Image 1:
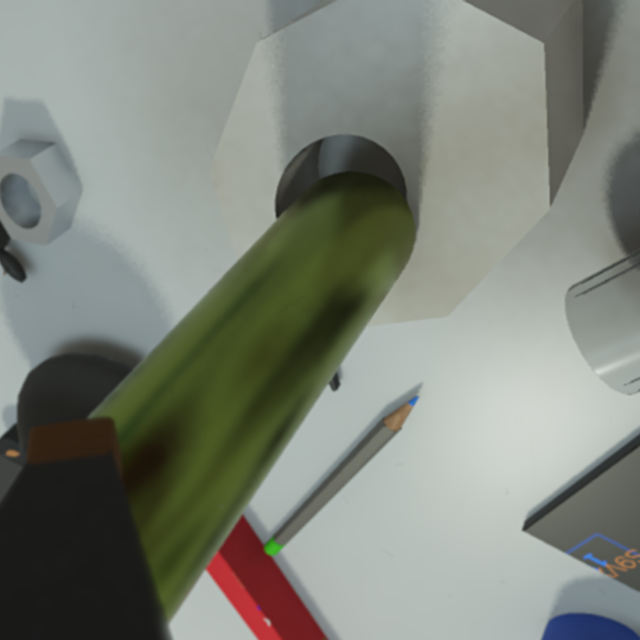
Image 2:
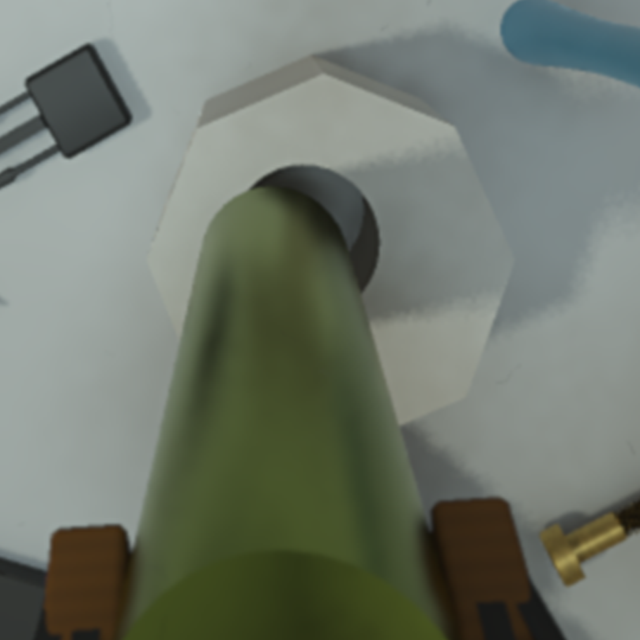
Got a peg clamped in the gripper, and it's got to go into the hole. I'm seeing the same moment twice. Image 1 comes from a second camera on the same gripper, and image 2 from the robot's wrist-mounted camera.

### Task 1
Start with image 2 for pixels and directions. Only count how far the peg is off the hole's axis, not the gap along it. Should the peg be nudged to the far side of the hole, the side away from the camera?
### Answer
No

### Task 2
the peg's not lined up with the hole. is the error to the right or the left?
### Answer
to the left

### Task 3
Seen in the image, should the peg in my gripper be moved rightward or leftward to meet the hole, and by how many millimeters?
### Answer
Rightward, 6.9 mm
